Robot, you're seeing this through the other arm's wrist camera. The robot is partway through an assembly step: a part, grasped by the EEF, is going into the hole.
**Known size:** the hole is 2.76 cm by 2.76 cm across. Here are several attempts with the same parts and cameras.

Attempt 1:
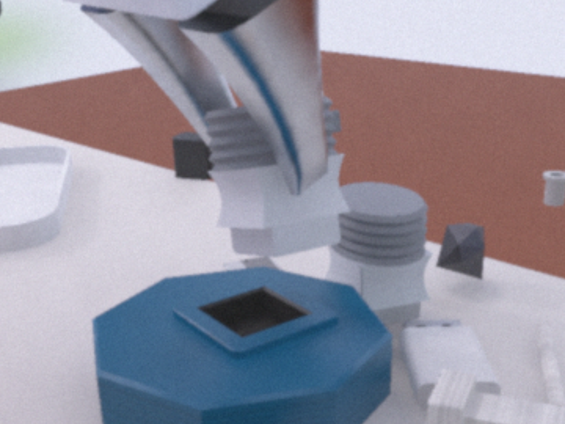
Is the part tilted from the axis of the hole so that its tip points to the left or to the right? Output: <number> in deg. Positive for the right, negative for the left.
6

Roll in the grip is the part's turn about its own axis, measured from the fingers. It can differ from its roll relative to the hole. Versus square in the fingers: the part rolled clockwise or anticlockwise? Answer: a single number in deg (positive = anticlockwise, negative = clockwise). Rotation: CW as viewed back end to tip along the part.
0

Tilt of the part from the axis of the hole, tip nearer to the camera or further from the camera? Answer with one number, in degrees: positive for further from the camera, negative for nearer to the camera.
-14

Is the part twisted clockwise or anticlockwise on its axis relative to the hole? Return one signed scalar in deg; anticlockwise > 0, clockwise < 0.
-1
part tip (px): (286,248)
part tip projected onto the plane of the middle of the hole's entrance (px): (287,297)
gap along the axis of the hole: 18.9 mm

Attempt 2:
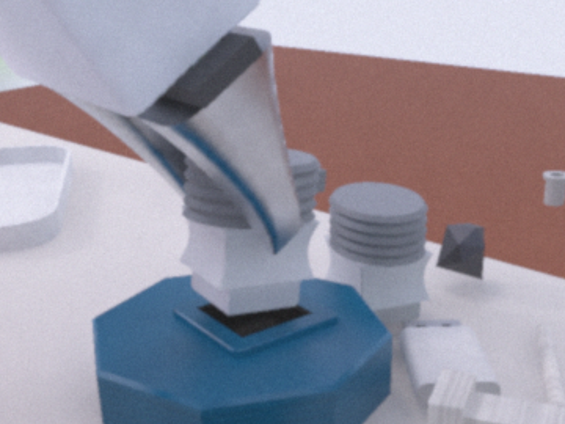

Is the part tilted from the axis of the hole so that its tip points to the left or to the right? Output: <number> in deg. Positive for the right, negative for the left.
-6

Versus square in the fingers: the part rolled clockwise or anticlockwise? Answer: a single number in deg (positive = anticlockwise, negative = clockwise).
-5

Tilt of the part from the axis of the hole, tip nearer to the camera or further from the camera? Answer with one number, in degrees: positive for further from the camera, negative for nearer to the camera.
-4

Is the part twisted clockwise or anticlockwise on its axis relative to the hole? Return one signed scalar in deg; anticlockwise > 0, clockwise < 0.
-5
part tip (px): (243,297)
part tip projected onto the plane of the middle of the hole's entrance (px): (244,309)
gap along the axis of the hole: 4.8 mm

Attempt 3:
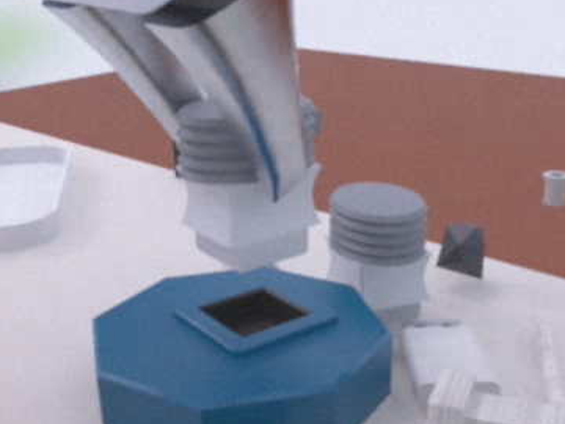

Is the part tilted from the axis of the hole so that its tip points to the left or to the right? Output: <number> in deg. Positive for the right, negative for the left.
0

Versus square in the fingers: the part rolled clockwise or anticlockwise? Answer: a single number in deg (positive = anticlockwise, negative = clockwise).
0

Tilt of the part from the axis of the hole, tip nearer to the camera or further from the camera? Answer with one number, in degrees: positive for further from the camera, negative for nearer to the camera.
0

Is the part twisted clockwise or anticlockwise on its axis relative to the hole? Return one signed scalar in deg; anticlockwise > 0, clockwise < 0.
0
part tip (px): (251,251)
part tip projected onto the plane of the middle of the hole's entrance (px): (254,310)
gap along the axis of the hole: 22.0 mm

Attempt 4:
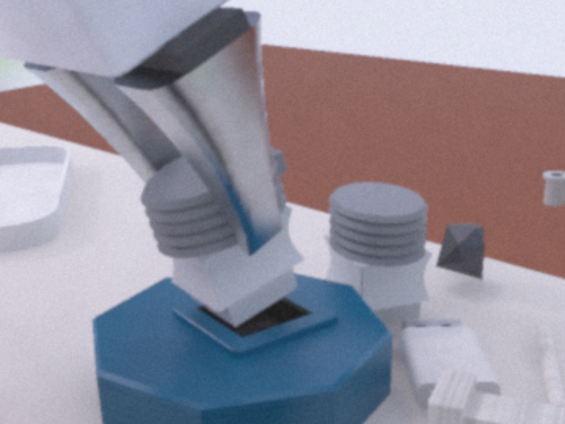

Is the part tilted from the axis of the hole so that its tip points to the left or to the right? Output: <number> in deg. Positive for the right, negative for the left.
12

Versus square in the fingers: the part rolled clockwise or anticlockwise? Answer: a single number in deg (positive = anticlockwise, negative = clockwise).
-1

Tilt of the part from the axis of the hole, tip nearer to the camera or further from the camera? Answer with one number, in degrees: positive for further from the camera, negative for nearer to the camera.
8

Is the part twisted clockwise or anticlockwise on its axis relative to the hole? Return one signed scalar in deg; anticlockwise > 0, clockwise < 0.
0
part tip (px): (244,294)
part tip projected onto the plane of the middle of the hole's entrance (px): (245,307)
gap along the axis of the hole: 5.0 mm
